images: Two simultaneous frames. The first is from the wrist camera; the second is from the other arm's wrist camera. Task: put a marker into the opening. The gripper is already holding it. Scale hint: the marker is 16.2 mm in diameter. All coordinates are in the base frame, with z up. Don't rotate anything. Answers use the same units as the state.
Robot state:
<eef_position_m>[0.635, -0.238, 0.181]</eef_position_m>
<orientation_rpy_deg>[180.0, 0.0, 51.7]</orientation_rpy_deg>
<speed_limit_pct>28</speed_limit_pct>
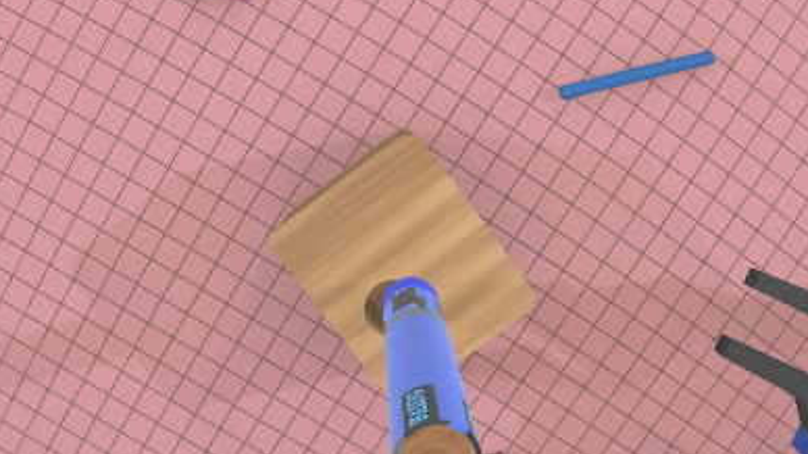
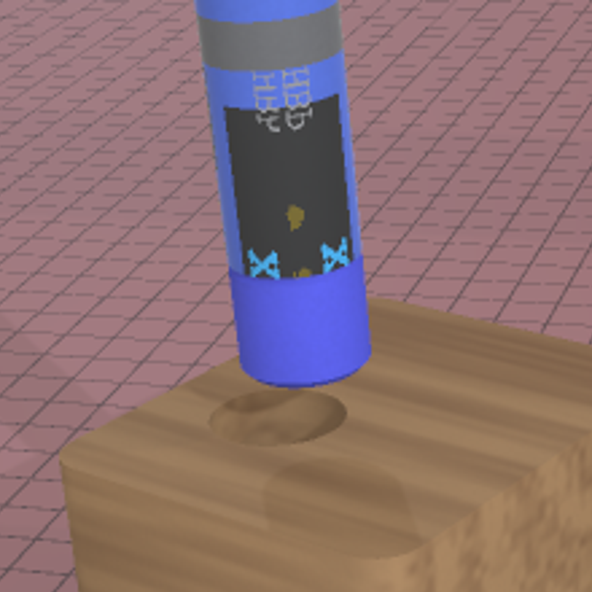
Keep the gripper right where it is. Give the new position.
[0.635, -0.238, 0.181]

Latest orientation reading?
[180.0, 0.0, 51.7]

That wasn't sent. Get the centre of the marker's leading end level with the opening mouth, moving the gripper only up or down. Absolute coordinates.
[0.635, -0.238, 0.173]
